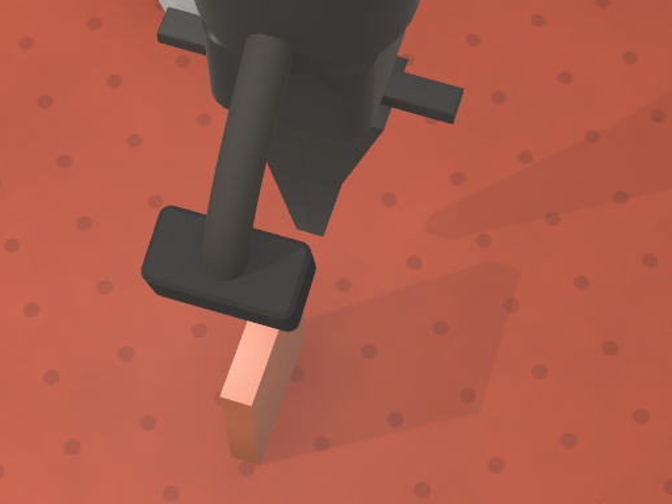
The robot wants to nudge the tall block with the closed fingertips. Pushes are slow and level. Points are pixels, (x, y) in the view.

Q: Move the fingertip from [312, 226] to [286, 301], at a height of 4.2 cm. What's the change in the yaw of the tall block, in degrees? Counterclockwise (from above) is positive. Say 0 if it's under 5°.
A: 0
